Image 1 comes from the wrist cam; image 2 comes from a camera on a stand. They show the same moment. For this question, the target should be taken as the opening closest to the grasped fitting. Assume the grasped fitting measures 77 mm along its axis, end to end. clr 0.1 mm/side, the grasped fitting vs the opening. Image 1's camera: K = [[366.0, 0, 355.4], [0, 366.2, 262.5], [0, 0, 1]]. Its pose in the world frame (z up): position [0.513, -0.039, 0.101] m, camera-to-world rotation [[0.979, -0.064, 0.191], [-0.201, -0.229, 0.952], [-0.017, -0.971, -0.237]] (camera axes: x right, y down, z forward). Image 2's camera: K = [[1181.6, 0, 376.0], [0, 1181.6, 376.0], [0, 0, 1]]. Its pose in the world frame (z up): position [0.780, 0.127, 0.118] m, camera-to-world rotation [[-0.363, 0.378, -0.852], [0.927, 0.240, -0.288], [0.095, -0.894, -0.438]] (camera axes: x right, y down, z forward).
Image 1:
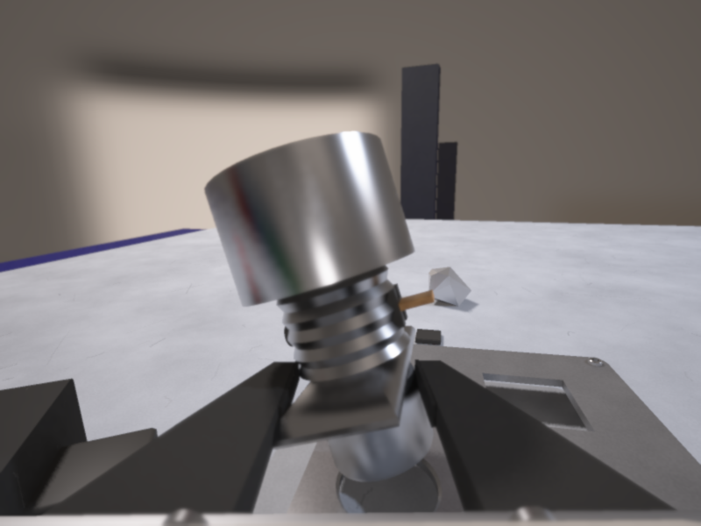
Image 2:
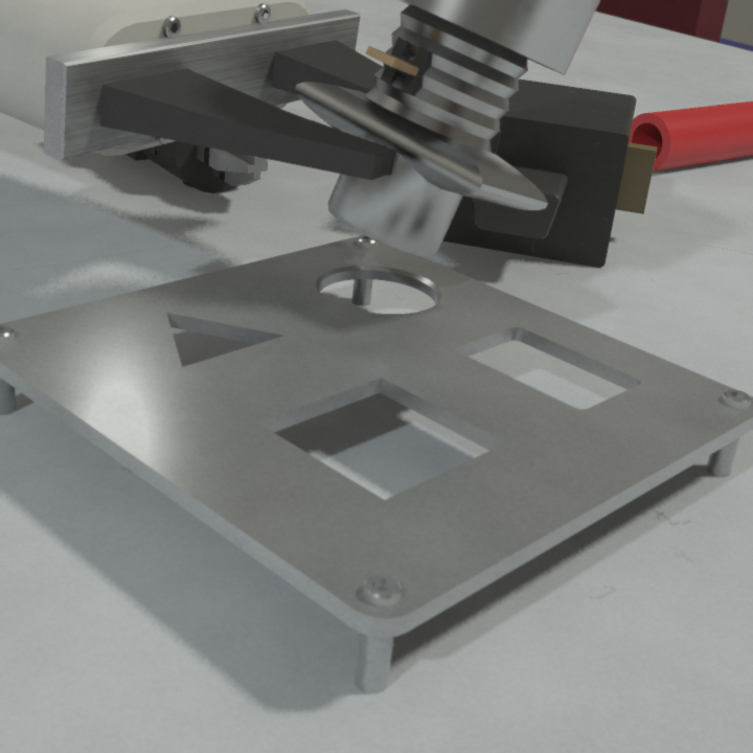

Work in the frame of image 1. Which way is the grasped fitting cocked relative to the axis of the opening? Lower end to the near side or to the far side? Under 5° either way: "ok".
Near side
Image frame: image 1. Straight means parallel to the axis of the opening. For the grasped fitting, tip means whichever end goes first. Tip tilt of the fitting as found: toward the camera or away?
As found, the tip is tilted 9.7° toward the camera.
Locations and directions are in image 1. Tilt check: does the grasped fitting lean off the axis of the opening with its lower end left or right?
Right
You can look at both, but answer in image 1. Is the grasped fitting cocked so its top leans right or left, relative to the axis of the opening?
Left
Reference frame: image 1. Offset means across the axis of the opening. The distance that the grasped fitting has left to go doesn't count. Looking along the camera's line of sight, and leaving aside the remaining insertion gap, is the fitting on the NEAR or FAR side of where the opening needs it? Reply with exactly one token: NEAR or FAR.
NEAR
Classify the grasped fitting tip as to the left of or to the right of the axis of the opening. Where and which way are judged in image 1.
Left
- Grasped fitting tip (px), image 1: (384, 447)
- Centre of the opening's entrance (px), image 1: (388, 483)
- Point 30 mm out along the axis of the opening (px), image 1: (388, 388)
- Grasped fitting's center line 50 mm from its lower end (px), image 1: (327, 269)
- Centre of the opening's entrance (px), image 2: (378, 288)
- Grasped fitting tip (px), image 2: (380, 231)
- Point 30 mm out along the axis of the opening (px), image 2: (391, 163)
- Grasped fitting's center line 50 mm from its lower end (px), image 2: (472, 22)
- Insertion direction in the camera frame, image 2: [-0.10, 0.89, 0.44]
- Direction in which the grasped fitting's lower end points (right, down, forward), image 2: [-0.40, 0.88, 0.27]
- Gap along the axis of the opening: 13.3 mm
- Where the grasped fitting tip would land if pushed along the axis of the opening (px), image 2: (375, 285)
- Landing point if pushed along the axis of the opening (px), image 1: (384, 488)
